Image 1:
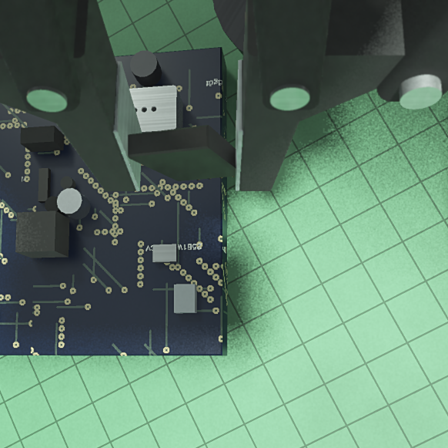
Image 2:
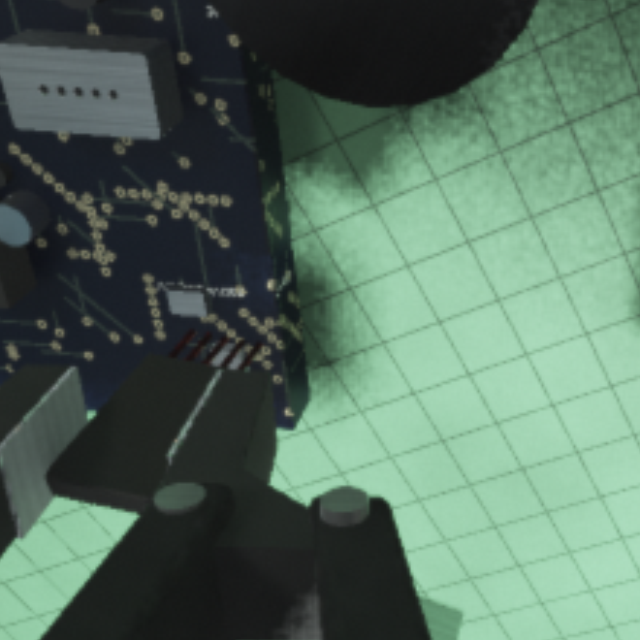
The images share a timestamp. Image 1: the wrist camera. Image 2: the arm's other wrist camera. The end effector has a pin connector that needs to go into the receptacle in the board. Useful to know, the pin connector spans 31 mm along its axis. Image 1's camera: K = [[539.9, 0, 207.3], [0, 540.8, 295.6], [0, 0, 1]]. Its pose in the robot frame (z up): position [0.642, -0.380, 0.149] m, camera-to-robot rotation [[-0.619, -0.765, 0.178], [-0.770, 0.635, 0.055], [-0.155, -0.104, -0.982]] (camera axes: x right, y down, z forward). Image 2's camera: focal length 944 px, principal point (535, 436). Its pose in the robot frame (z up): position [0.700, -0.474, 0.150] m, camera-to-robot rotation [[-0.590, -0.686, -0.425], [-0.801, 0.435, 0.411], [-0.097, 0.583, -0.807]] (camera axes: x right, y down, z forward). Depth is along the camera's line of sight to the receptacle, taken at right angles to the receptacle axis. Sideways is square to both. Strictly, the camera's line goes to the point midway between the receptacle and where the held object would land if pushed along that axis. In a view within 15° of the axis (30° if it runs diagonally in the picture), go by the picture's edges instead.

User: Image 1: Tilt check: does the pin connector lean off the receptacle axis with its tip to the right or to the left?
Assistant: right
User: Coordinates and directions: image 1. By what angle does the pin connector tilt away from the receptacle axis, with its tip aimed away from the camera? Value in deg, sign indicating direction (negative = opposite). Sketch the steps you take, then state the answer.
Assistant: Tip at (221, 175)
30 mm back along its center line: (168, 142)
If it were straight, that would be at (195, 113)
The difference has a component of 9.4 px nearer to the camera
At about 6.06 px/mm, that's 9.4 / 6.06 = 1.6 mm
Its back end leans asin(1.6 / 30) = 3° that way, so its tip points further from the camera
So: 3
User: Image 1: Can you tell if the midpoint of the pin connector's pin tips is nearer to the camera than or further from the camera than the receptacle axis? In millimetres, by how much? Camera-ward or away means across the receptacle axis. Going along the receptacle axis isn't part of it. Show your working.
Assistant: Image 1: tip at (221, 175), receptacle at (134, 110)
Image 2: tip at (226, 338), receptacle at (78, 92)
Let g be the gap along the axis, d the offset away from image 1's camera, and s the offset to the right in image 1
s ≈ 10.0 mm
In image 1 it looks -20.3 mm out along the axis: 0.5 g + 0.87 d - 0.06 s = -20.3
In image 2 it looks 34.7 mm across the axis (down is positive): -1.0 d + 0.01 s = 34.7
Solving: g = 20.8 mm, d = -34.6 mm
So: nearer, 34.6 mm
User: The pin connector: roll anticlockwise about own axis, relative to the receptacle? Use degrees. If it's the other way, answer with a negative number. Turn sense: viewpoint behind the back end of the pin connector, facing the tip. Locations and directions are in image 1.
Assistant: 0
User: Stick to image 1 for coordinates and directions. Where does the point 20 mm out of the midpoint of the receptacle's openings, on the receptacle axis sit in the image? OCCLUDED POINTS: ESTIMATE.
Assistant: (108, 70)
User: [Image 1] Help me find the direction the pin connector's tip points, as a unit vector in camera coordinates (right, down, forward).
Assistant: [0.30, -0.04, 0.95]
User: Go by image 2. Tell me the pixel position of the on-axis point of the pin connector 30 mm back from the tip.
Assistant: (103, 491)
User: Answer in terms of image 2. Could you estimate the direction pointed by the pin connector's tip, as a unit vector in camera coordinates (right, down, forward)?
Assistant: [0.25, -0.67, 0.70]
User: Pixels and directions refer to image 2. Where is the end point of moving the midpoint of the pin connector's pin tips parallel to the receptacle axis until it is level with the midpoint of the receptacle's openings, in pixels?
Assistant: (274, 271)
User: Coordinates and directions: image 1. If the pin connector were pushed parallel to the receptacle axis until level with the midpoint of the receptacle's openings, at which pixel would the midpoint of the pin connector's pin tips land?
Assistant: (232, 203)
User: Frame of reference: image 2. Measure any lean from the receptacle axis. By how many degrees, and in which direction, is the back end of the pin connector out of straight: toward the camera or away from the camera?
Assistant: 12°, away from the camera
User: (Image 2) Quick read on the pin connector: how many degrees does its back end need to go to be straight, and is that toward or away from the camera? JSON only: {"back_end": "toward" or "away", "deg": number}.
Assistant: {"back_end": "toward", "deg": 12}
